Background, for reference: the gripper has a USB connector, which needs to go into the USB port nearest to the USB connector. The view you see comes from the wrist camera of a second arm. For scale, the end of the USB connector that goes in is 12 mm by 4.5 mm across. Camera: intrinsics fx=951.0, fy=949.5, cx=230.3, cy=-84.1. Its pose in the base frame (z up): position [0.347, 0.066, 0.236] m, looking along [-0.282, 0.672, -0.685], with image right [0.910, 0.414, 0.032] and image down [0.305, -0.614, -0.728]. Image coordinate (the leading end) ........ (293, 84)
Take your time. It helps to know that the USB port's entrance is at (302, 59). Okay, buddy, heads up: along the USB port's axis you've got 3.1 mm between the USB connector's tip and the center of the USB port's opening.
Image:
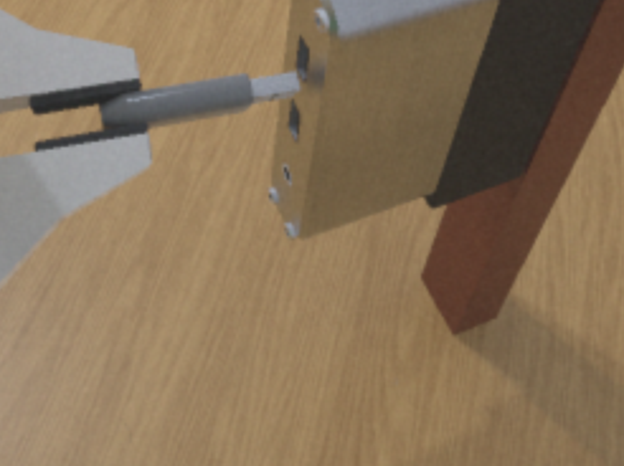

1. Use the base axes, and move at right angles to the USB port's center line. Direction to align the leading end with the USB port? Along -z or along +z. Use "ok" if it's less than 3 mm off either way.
+z
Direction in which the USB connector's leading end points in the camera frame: [0.97, -0.13, 0.18]
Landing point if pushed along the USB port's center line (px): (305, 81)
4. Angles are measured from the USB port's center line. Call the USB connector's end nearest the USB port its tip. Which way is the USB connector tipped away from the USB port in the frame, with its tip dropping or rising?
dropping
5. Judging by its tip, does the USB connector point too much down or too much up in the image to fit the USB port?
down
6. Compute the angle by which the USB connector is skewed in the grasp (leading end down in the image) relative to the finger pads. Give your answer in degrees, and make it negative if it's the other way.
0
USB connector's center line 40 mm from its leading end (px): (130, 112)
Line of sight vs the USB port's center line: 71°
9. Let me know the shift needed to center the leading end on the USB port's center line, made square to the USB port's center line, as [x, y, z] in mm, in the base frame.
[-1.9, 1.8, 5.3]
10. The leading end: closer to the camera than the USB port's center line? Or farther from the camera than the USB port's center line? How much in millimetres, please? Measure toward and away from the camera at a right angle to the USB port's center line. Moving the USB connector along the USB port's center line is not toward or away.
Farther, 3.0 mm
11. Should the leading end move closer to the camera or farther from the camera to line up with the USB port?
Closer
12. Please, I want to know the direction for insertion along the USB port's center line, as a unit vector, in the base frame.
[0.69, 0.72, 0.00]
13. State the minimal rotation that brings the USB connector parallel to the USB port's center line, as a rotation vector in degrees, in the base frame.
[0, 0, 9]
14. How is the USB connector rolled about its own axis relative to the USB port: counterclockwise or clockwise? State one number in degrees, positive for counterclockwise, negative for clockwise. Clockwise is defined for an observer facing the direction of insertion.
-28
